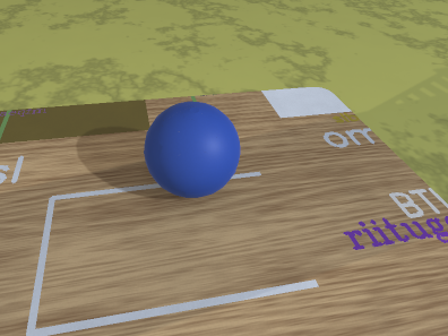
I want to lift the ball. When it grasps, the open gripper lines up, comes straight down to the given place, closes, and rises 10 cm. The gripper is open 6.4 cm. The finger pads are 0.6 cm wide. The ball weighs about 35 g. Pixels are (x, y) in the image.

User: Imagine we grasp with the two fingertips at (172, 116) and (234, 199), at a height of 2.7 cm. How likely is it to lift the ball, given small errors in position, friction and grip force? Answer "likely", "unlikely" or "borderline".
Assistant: likely
